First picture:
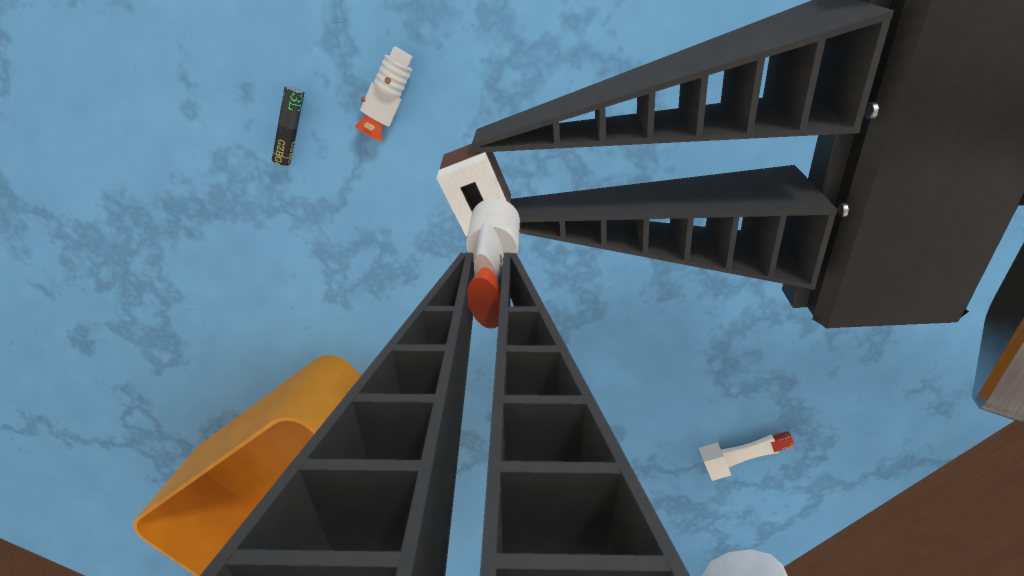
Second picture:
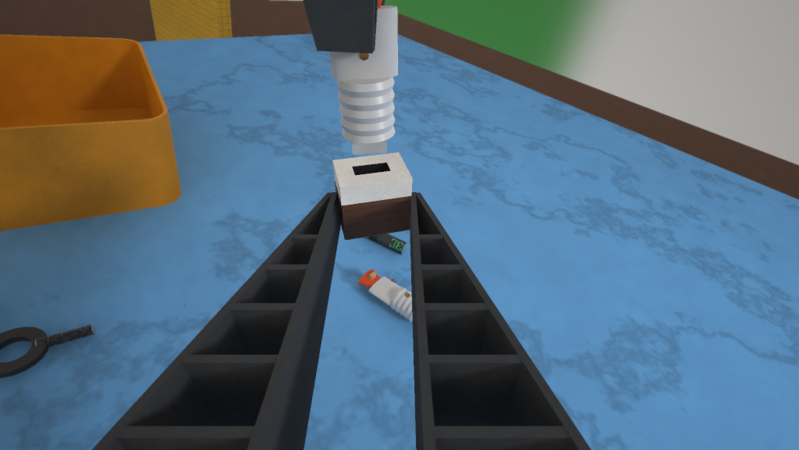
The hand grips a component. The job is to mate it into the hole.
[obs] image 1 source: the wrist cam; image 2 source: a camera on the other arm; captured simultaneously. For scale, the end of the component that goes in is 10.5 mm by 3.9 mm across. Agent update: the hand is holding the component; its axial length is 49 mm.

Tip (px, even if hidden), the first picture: (496, 211)
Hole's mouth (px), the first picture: (474, 199)
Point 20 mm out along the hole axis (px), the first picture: (471, 227)
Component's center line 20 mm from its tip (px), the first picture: (492, 243)
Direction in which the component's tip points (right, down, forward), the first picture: [0.03, -0.60, 0.80]
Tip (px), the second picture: (369, 150)
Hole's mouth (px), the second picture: (371, 168)
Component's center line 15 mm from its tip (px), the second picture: (366, 103)
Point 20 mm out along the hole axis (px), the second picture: (369, 113)
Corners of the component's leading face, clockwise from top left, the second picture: (353, 148), (385, 147), (386, 152), (353, 154)
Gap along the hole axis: 11.2 mm
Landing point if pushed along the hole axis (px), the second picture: (370, 181)
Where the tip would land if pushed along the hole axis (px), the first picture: (497, 196)

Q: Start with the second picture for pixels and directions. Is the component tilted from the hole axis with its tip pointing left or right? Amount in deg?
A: 1.3° right

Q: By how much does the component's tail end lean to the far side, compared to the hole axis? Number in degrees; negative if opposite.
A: +2.2

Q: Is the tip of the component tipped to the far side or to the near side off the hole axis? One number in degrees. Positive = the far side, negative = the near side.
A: -2.2

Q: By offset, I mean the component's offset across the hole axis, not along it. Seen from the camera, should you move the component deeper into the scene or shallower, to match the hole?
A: Deeper

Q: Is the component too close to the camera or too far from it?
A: Too close

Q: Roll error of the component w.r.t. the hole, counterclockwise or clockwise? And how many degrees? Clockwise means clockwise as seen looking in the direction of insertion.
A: 9.7° clockwise

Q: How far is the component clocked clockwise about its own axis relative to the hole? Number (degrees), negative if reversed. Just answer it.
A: +9.7

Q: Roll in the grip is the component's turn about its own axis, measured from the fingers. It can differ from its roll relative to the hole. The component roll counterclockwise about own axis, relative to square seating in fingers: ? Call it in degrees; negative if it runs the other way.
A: +11.4

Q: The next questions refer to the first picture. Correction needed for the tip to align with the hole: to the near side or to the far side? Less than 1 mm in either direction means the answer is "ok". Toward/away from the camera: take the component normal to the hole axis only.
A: Far side

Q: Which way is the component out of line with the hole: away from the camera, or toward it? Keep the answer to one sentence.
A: It is out of line toward the camera.

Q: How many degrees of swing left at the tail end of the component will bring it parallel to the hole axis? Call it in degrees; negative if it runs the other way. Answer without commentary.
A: -1.7

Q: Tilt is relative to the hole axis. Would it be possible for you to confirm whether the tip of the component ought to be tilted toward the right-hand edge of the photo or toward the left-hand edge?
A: It ought to be tilted toward the left-hand edge.
